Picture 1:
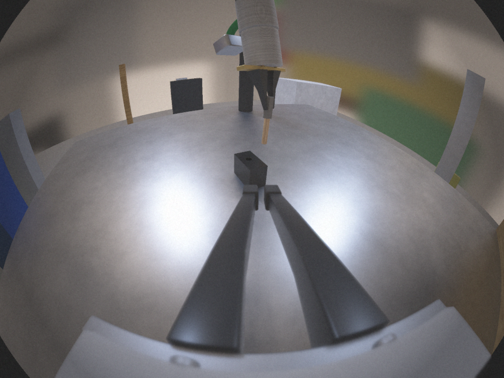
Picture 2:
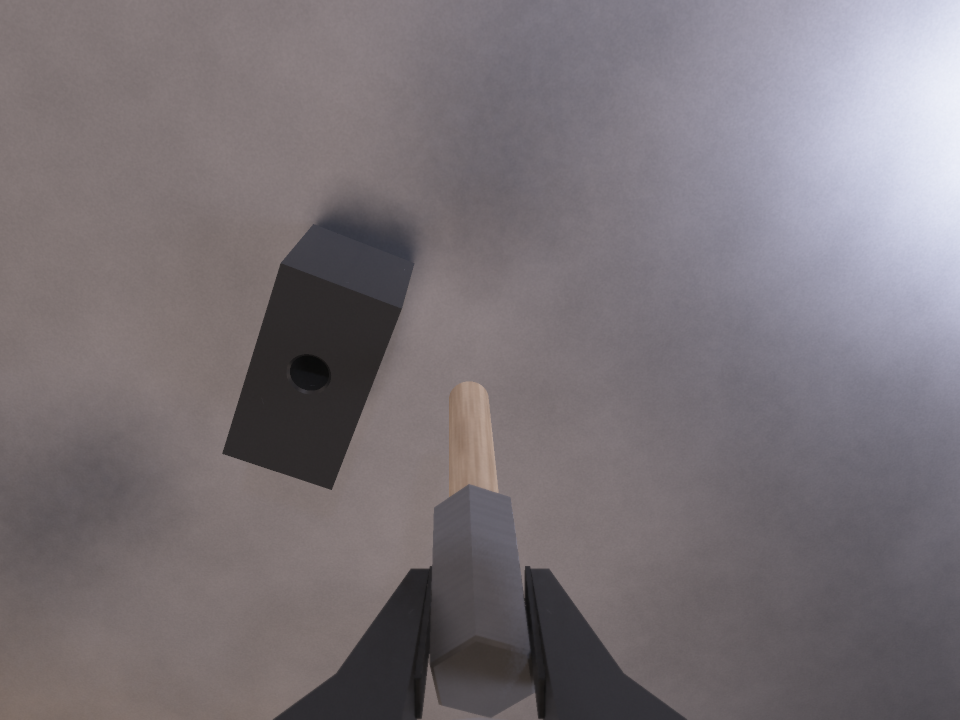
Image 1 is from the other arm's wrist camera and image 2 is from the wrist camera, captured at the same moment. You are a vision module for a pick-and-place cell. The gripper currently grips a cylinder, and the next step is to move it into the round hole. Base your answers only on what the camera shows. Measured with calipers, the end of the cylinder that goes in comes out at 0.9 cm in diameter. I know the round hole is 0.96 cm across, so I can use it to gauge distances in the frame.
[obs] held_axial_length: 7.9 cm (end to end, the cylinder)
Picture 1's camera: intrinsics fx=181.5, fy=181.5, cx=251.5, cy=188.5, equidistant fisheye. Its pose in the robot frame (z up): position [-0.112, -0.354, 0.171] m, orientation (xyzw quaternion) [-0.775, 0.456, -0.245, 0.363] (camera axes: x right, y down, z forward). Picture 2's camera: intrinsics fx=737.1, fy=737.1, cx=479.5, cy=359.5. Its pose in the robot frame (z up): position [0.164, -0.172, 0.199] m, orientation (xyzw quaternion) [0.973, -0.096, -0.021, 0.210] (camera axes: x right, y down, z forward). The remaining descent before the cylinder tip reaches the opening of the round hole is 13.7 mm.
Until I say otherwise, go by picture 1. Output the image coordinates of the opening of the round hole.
(248, 158)
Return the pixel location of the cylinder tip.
(264, 143)
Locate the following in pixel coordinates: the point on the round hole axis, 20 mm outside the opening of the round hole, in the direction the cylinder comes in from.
(249, 147)
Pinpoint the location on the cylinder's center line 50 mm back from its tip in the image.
(267, 114)
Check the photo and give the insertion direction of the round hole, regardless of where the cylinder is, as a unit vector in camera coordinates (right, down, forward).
[-0.05, 0.79, 0.62]
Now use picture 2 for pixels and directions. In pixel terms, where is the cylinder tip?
(468, 398)
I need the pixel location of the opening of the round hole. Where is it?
(308, 374)
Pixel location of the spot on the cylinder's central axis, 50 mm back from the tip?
(476, 539)
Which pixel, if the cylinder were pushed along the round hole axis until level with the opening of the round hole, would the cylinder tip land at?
(469, 372)
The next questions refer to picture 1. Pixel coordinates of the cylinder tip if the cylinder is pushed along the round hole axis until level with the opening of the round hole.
(263, 150)
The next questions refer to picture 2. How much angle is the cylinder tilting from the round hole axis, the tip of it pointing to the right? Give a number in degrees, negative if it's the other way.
-2
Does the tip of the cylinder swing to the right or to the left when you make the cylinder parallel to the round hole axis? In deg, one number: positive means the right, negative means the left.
2
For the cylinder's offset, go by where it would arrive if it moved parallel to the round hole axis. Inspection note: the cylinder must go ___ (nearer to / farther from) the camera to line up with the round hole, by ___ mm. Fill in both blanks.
Farther from, 11.4 mm
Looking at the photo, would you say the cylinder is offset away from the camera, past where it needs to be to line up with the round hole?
No
